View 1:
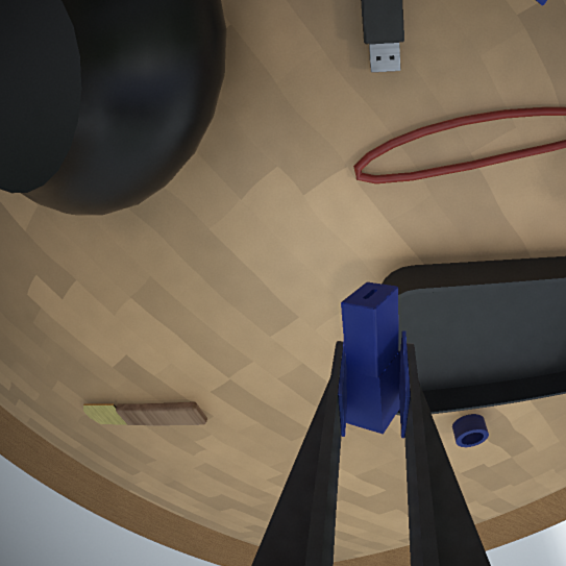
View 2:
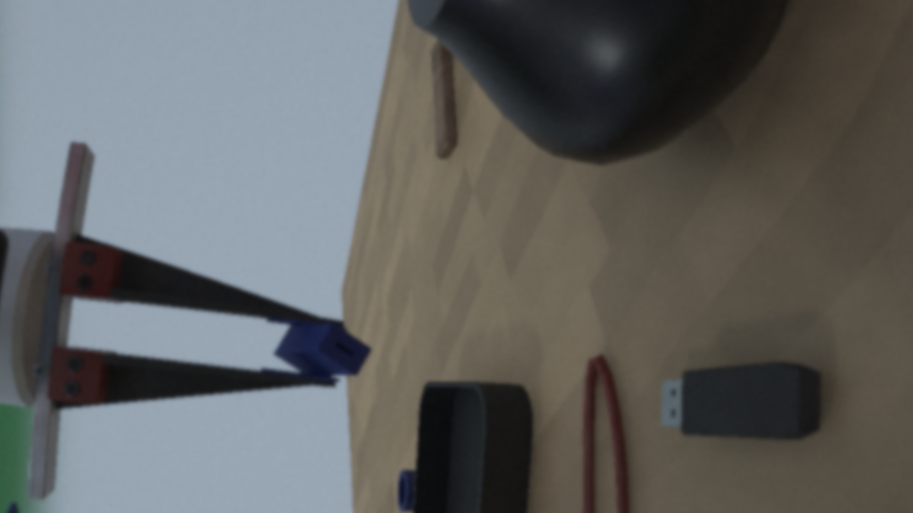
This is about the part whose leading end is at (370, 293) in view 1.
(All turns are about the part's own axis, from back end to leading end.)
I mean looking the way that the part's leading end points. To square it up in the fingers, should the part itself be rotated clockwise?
yes
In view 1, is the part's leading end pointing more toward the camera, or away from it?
toward
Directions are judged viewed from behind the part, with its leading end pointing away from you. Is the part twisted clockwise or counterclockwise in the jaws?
counterclockwise
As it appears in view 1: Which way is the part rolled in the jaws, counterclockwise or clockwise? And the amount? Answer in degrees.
clockwise, 25 degrees
